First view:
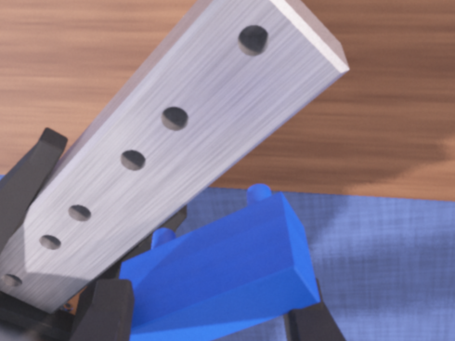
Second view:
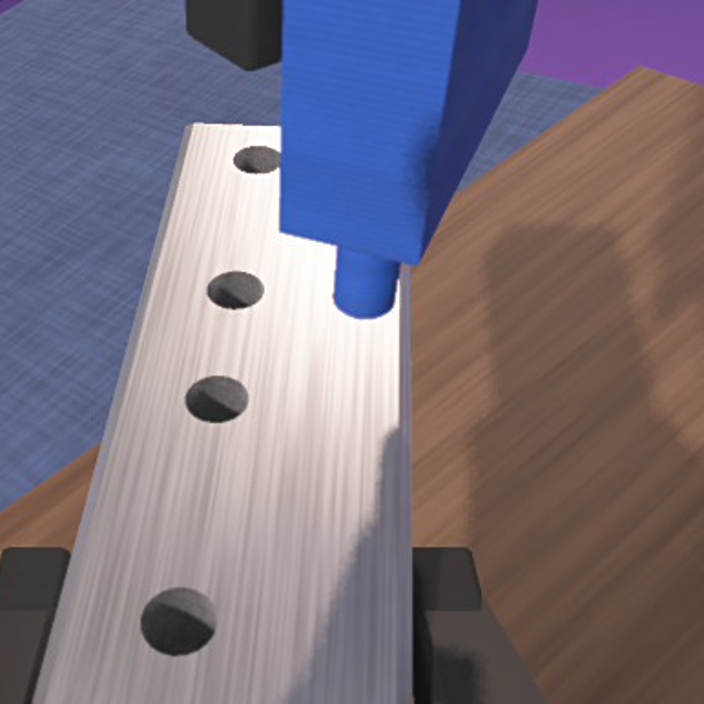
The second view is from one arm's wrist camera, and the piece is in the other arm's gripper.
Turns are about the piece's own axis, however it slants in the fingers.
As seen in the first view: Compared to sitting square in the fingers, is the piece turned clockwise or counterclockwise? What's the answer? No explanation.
counterclockwise
